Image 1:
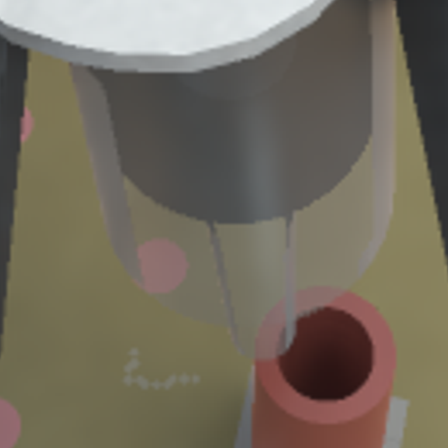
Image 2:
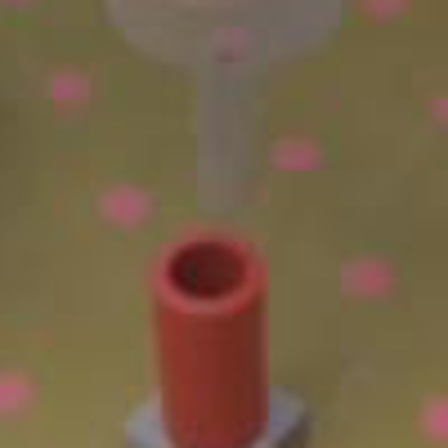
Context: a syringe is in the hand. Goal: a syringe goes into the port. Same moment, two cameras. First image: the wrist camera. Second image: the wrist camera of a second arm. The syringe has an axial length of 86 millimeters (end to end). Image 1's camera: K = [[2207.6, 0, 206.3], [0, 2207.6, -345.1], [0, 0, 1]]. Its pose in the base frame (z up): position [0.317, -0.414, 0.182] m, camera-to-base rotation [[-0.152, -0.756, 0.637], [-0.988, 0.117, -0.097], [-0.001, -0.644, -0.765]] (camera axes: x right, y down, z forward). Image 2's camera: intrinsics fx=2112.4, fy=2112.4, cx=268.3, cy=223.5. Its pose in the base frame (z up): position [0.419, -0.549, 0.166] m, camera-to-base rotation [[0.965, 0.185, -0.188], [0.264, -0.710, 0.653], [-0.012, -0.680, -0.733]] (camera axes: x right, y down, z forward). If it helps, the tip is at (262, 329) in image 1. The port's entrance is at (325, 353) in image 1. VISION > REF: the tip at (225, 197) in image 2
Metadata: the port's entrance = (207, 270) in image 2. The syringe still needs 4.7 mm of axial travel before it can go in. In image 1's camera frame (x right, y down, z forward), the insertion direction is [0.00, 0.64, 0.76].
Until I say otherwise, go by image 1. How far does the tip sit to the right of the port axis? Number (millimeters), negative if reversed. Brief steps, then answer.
Tip at (262, 329), port at (325, 353)
Gap along the axis ≈ 4.7 mm
Pushed straight in, it lands at (261, 356)
Its miss has a component of 64.0 px to the left
Scale that way ≈ 13.82 px/mm
Offset = 64.0 / 13.82 = 4.6 mm
Answer: -4.6
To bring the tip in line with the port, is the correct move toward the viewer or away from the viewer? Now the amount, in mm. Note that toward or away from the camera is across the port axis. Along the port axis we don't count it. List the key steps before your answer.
Image 1: tip at (262, 329), port at (325, 353)
Image 2: tip at (225, 197), port at (207, 270)
Let g be the gap along the axis, d the offset away from image 1's camera, and s the offset to the right in image 1
s ≈ -4.6 mm
In image 1 it looks 1.1 mm out along the axis: 0.39 g + 0.92 d + 0.03 s = 1.1
In image 2 it looks 6.3 mm out along the axis: 0.66 g - 0.4 d - 0.63 s = 6.3
Solving: g = 4.7 mm, d = -0.7 mm
Answer: away, 0.7 mm
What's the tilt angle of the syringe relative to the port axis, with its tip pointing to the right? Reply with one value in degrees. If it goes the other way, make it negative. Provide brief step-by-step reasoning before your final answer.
Tip at (262, 329)
30 mm back along its center line: (240, 126)
If it were straight, that would be at (271, 125)
The difference has a component of 30.6 px to the left
At about 16.54 px/mm, that's 30.6 / 16.54 = 1.9 mm
Its tail end leans asin(1.9 / 30) = 4° that way, so its tip points to the right
Answer: 4
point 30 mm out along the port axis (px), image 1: (344, 159)
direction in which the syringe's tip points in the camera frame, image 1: [0.06, 0.64, 0.76]
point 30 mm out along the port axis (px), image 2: (193, 14)
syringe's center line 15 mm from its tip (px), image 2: (225, 65)
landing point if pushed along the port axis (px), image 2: (227, 233)
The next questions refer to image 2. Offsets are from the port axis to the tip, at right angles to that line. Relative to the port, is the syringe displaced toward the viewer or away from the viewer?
Away from the viewer
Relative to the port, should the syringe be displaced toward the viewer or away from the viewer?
Toward the viewer
